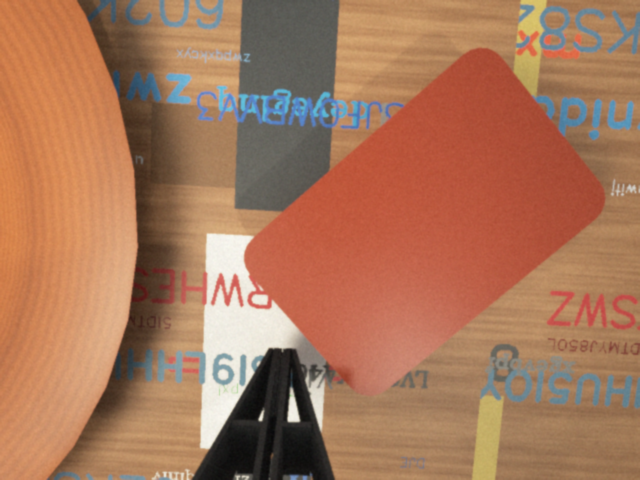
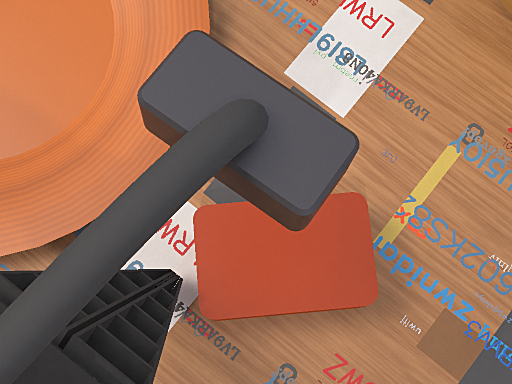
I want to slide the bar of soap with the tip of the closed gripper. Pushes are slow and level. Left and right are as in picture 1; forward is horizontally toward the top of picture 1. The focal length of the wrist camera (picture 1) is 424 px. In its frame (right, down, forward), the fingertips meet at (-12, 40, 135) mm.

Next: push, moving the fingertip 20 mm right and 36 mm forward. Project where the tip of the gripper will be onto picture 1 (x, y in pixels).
(345, 253)

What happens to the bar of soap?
It slides, and turns clockwise by about 10° (seen from above).

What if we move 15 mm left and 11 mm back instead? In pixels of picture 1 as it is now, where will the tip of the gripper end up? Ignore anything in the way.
(236, 398)

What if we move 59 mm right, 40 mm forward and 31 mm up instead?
(520, 253)

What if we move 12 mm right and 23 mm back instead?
(321, 435)
